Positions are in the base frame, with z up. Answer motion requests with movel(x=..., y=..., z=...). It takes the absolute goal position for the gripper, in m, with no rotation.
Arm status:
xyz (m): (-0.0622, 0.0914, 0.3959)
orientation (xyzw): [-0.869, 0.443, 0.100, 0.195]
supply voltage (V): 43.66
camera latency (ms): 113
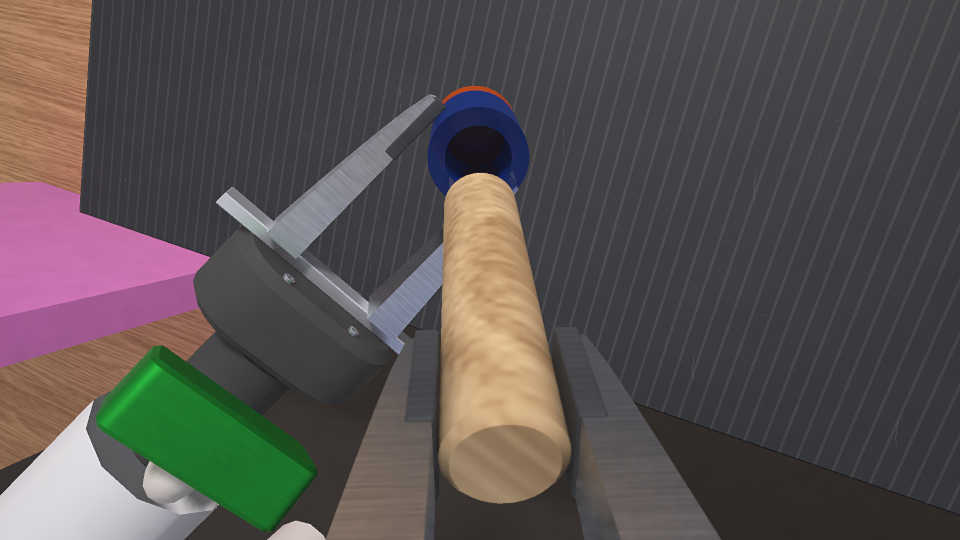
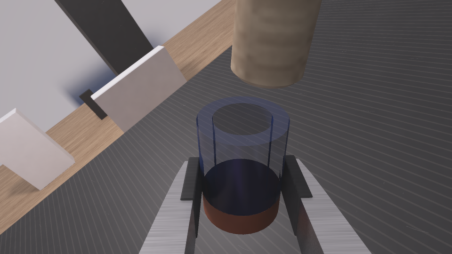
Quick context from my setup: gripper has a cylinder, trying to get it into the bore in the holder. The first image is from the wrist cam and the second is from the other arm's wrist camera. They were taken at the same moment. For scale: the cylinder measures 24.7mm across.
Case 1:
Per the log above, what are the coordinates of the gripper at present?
(-0.0622, 0.0914, 0.3959)

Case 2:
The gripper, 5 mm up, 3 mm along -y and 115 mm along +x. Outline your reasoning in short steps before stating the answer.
Now at (-0.0622, 0.0914, 0.3959)
Move by (0.1150, -0.0030, 0.0050)
x: -0.0622 + 0.1150 = 0.0528
y: 0.0914 - 0.0030 = 0.0884
z: 0.3959 + 0.0050 = 0.4009
Answer: movel(x=0.0528, y=0.0884, z=0.4009)
